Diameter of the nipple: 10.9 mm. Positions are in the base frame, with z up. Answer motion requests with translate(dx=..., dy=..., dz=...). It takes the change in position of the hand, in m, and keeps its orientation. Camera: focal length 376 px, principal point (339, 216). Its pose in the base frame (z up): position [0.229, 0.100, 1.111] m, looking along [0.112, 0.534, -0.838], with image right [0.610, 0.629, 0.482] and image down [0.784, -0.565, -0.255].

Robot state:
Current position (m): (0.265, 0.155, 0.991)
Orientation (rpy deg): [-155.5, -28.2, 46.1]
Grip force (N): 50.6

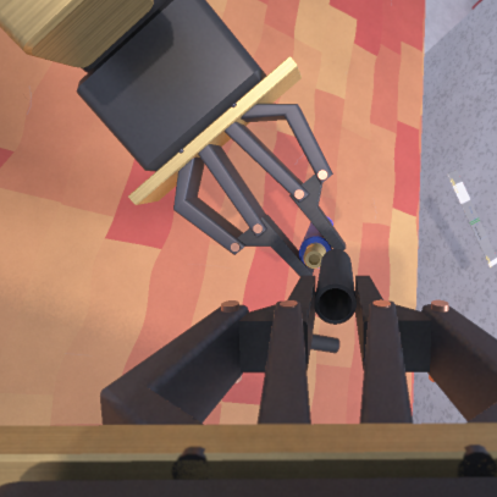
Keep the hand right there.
translate(dx=0.000, dy=0.000, dz=0.000)
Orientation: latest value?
[-155.5, -28.2, 46.1]
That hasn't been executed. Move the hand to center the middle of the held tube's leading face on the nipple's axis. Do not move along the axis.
translate(dx=-0.007, dy=-0.006, dz=-0.005)
